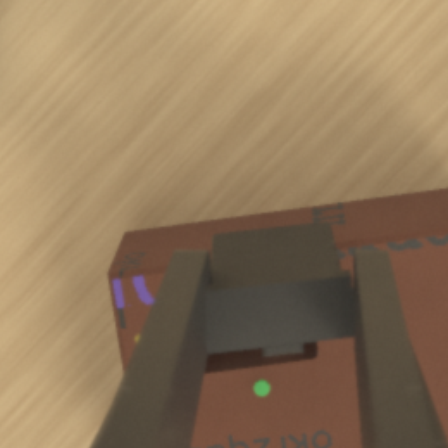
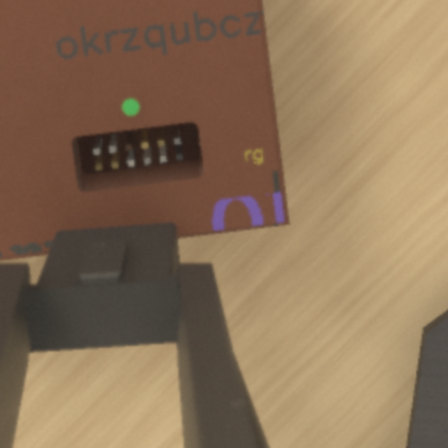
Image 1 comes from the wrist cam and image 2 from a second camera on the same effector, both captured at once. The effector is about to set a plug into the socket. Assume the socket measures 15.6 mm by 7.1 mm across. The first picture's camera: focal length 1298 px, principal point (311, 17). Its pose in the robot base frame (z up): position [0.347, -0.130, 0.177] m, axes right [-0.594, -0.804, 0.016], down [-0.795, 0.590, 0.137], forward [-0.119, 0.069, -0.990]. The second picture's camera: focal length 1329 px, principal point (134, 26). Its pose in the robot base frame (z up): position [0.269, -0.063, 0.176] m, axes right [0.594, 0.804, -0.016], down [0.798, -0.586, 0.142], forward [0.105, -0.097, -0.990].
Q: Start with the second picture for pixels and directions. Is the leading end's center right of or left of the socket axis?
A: left

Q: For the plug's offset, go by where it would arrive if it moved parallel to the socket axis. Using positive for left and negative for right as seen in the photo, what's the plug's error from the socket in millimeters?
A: +1.6 mm

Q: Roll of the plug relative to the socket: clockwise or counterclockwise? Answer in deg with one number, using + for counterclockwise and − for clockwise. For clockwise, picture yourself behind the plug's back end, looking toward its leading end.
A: -2

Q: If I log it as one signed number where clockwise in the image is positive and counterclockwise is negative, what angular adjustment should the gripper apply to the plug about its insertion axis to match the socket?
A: -2°

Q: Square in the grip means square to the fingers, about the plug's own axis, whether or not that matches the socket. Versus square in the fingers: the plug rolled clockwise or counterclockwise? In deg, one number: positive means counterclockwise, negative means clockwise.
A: +5

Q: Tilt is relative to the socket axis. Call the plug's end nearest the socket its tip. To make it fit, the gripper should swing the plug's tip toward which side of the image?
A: Left

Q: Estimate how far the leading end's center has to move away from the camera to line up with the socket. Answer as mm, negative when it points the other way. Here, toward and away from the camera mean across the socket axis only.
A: -11.9

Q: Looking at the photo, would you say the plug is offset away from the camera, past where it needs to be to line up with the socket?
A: Yes
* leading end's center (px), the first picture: (273, 251)
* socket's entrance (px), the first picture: (255, 340)
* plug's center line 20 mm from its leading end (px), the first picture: (278, 307)
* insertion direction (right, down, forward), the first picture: [-0.02, -0.14, 0.99]
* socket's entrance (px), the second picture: (137, 157)
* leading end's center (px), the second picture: (118, 251)
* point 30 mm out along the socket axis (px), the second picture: (134, 229)
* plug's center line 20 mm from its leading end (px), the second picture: (105, 309)
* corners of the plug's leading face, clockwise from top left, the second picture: (54, 230), (176, 221), (181, 272), (60, 280)
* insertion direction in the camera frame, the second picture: [0.02, -0.14, 0.99]
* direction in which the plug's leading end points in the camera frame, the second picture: [0.06, -0.15, 0.99]
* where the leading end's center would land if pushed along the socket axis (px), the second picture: (118, 249)
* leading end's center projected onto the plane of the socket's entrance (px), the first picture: (273, 250)
